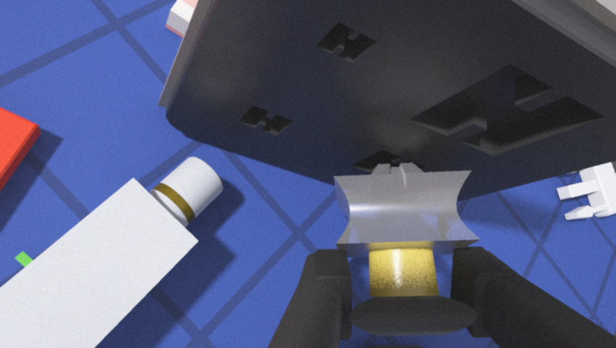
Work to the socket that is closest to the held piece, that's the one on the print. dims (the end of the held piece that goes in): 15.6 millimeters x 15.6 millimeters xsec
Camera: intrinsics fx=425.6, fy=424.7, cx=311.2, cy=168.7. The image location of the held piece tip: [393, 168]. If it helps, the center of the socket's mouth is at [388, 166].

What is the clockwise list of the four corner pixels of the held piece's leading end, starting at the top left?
[378, 164], [412, 162], [408, 172], [376, 174]
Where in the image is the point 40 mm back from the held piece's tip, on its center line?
[404, 303]
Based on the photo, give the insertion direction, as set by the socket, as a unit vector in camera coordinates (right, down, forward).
[0.15, -0.92, 0.36]
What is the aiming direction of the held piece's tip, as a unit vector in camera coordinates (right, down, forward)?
[-0.02, -0.95, 0.30]
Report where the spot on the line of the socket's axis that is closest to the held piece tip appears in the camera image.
[387, 174]
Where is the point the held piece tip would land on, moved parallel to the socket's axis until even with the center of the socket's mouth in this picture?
[394, 160]
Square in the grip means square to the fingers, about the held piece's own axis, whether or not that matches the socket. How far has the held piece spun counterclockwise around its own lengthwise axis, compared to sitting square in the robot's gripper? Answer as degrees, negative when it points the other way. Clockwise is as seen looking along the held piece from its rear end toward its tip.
5
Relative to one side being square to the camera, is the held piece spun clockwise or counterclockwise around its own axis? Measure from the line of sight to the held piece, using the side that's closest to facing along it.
clockwise
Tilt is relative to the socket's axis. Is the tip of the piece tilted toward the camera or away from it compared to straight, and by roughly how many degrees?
Toward the camera, 5°
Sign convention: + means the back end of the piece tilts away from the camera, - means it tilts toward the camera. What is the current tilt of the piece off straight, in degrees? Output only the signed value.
+5
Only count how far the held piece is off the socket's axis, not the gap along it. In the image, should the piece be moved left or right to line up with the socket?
Left
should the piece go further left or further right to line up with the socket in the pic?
further left
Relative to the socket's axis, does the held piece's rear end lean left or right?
right
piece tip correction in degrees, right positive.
9
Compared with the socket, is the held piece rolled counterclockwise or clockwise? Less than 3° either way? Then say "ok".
counterclockwise
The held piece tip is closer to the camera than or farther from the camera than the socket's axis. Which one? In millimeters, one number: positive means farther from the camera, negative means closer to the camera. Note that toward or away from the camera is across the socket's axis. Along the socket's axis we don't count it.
-5.3
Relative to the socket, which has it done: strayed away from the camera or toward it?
toward
